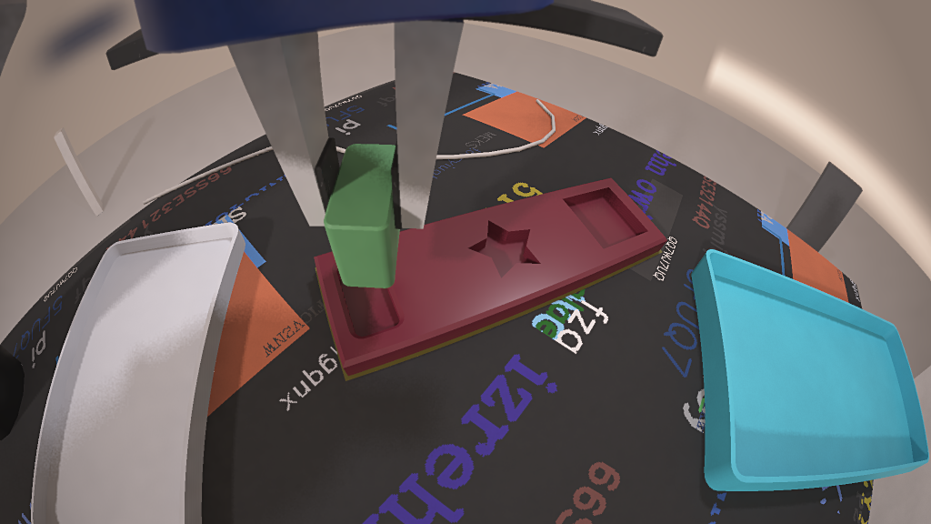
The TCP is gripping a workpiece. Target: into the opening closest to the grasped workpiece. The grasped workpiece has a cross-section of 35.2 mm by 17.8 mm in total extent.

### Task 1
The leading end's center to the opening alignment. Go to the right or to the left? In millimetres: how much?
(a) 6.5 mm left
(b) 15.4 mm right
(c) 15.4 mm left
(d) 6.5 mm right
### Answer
a
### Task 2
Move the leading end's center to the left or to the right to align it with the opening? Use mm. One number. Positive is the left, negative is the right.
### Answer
6.5
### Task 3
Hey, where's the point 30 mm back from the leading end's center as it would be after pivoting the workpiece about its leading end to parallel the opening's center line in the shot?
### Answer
(363, 179)
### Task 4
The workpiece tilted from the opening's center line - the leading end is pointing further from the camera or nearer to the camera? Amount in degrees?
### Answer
Further, 4 deg
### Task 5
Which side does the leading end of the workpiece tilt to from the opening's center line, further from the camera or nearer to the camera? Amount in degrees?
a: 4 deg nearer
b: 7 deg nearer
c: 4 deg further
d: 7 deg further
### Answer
c
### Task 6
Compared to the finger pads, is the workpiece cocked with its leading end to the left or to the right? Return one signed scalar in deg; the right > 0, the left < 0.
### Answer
-1
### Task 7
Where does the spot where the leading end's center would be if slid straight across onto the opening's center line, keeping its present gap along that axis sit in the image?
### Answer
(356, 254)
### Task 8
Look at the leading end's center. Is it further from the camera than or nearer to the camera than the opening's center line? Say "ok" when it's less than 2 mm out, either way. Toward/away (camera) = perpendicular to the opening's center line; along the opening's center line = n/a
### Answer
Further
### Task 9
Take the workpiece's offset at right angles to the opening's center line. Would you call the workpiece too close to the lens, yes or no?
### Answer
No
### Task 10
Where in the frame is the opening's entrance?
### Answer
(365, 291)
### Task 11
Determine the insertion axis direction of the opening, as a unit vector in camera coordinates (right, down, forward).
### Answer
[-0.10, 0.60, 0.79]
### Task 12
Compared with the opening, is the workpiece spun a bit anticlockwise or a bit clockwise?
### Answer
clockwise
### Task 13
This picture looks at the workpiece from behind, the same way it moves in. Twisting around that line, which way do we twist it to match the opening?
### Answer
Counterclockwise.
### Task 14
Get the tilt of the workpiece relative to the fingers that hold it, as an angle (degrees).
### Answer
4 deg
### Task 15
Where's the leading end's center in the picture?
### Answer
(373, 244)
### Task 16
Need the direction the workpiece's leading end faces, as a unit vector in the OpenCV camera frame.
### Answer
[-0.13, 0.56, 0.82]
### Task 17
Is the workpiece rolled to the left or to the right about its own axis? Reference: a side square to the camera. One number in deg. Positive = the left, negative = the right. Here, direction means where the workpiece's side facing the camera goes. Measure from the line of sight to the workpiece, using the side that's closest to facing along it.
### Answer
14
